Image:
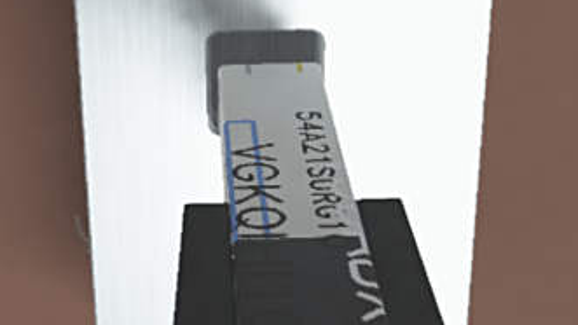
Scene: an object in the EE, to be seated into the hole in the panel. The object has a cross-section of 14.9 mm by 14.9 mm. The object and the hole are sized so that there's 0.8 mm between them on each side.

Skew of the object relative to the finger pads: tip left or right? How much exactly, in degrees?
0 degrees
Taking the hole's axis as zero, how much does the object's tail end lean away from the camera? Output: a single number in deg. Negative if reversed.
0
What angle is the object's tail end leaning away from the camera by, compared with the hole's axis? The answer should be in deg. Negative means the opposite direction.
0
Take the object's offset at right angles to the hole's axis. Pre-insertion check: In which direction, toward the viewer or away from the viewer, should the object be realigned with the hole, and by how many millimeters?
Toward the viewer, 2.2 mm
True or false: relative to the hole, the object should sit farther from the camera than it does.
False
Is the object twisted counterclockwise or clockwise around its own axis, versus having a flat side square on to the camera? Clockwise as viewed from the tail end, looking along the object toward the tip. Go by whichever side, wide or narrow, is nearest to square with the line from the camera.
Clockwise
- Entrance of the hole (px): (265, 83)
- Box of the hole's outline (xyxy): [210, 32, 321, 133]
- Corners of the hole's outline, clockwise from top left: (210, 35), (321, 32), (319, 130), (211, 133)
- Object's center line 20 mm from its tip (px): (280, 177)
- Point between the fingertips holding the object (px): (290, 234)
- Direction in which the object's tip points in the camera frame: [-0.01, -0.37, 0.93]
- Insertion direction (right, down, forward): [-0.01, -0.37, 0.93]
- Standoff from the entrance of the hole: 3.2 mm
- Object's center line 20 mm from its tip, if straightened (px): (280, 177)
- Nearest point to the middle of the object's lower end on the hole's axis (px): (267, 93)
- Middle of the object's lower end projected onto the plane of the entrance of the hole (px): (267, 96)
